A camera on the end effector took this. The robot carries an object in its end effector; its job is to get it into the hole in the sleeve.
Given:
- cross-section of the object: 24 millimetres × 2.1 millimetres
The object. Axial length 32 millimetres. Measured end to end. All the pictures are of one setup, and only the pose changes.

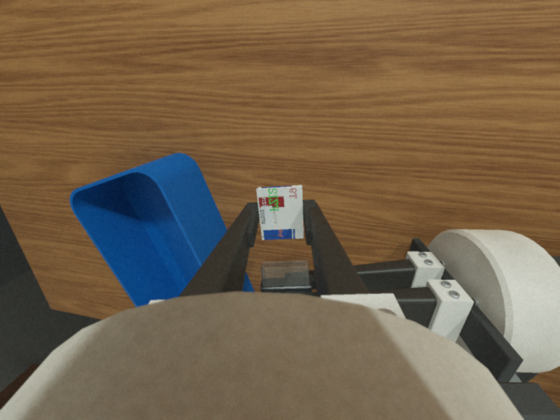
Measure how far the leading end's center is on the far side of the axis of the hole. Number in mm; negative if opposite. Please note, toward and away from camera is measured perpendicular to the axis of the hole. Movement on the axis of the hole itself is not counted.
0
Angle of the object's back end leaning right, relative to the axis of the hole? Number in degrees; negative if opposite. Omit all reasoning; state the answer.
0
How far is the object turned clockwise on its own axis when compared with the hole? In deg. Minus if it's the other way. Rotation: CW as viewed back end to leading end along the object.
0
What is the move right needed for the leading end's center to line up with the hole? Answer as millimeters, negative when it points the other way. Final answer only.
0
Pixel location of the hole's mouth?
(284, 264)
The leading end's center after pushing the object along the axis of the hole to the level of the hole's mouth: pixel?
(284, 264)
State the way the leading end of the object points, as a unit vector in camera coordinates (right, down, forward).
[0.06, 0.90, 0.44]

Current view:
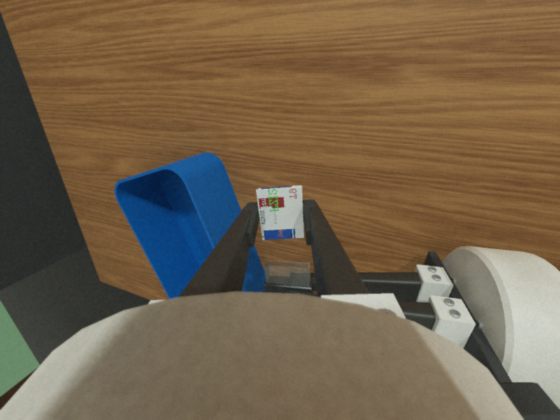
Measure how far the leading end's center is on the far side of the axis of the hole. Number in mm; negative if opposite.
-6
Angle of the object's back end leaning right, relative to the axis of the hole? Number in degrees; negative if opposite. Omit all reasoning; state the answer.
-1
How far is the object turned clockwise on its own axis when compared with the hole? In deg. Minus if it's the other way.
-11
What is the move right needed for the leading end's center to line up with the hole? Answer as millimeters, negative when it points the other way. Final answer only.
+2
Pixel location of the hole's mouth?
(287, 264)
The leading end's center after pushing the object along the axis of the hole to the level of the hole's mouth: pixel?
(285, 271)
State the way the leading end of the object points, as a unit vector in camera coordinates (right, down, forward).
[0.07, 0.88, 0.47]

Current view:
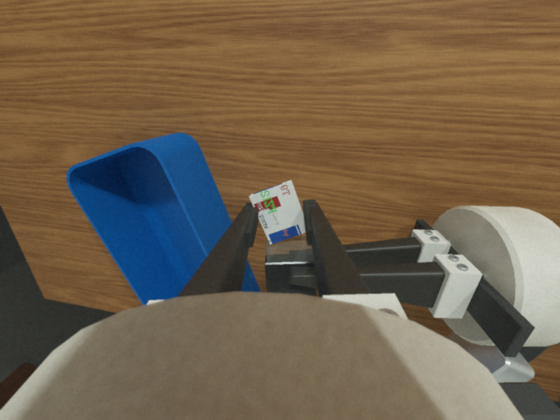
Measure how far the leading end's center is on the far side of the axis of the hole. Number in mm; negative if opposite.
-4
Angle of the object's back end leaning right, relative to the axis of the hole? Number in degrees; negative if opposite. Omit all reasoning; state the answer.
-17
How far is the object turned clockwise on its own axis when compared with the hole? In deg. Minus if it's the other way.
-4
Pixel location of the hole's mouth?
(289, 239)
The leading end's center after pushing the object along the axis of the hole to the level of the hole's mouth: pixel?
(289, 243)
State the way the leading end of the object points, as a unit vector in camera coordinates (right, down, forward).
[0.34, 0.86, 0.39]

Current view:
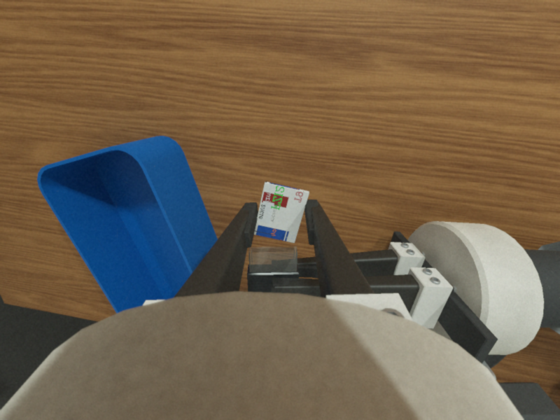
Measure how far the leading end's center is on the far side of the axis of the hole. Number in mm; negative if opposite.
-3
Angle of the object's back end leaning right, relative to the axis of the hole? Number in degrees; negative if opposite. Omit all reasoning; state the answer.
+12
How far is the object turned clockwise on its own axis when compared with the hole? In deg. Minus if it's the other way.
+4
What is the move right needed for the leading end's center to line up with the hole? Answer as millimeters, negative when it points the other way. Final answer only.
-1
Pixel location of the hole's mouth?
(273, 250)
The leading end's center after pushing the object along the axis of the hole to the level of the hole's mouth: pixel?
(274, 252)
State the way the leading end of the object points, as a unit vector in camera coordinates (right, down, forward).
[-0.22, 0.89, 0.40]

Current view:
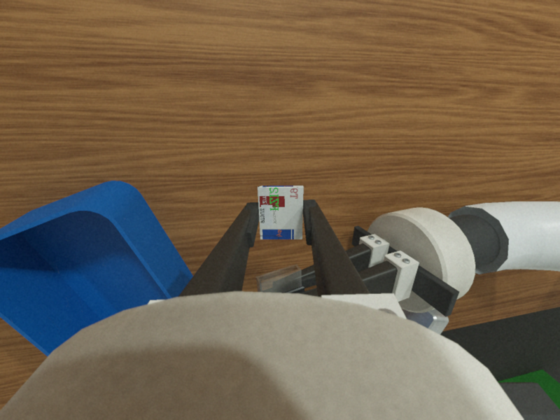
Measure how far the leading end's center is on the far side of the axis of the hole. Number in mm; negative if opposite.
-5
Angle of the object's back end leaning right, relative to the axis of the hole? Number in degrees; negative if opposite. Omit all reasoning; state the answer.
+2
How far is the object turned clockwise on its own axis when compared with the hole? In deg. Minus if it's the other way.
+25
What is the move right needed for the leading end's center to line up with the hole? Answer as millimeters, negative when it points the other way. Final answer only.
-3
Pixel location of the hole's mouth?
(278, 273)
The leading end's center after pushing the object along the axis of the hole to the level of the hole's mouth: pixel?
(283, 278)
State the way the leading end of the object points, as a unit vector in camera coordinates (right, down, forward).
[0.02, 0.91, 0.42]

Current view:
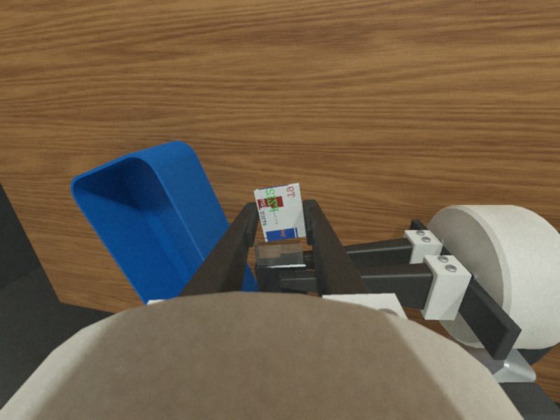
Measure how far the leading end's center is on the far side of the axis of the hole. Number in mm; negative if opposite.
-6
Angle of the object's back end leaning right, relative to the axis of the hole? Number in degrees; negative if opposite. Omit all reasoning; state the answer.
-4
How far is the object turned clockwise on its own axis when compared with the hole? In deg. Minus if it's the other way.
-1
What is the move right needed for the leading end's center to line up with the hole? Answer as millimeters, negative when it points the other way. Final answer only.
-5
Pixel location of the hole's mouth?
(278, 242)
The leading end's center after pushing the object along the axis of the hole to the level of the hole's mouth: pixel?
(286, 247)
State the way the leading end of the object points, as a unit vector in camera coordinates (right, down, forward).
[0.17, 0.89, 0.42]

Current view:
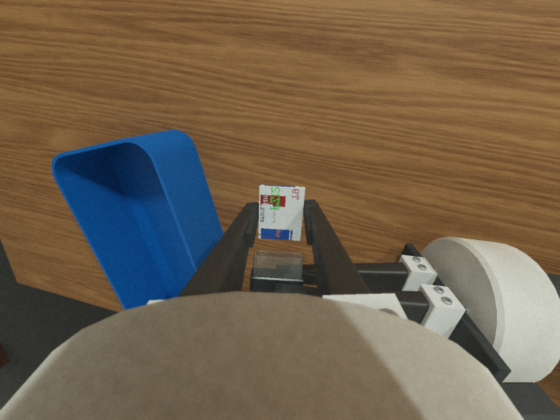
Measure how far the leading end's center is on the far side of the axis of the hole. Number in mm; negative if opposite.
+2
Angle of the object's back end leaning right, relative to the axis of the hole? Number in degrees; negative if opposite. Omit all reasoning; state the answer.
0
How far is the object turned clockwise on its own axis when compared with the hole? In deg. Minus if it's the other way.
0
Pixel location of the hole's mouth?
(278, 255)
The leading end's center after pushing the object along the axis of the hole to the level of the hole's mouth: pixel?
(278, 252)
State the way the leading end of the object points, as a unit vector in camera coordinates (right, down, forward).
[-0.05, 0.91, 0.41]

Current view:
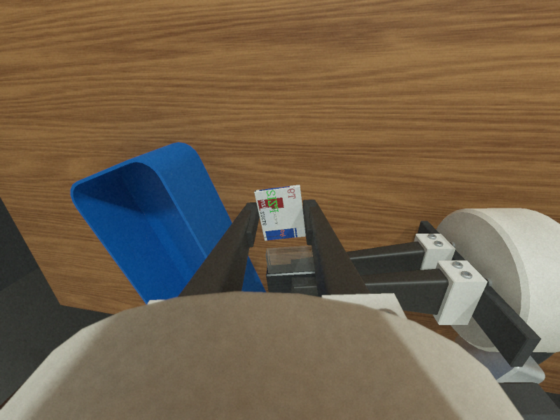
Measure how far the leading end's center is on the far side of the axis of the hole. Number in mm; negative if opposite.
+1
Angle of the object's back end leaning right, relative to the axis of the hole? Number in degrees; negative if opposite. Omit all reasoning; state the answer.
-3
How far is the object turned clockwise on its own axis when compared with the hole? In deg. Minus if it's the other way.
0
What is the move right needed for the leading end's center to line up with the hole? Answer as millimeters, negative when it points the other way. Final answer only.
+2
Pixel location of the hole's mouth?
(289, 250)
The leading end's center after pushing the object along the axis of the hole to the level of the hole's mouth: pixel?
(286, 249)
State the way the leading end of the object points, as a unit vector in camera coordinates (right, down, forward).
[0.14, 0.86, 0.49]
